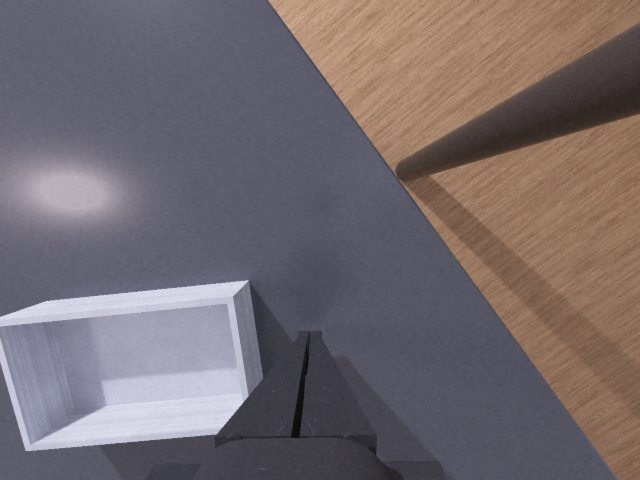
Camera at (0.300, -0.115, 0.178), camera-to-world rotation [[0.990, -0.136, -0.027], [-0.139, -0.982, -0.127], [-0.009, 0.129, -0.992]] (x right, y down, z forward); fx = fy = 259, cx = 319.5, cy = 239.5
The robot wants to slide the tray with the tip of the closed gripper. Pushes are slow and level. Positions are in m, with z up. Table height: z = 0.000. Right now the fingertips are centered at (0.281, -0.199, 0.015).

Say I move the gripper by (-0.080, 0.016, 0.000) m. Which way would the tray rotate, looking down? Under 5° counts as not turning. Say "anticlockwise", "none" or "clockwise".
anticlockwise

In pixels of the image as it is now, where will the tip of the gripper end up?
(187, 329)

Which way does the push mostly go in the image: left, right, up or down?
left
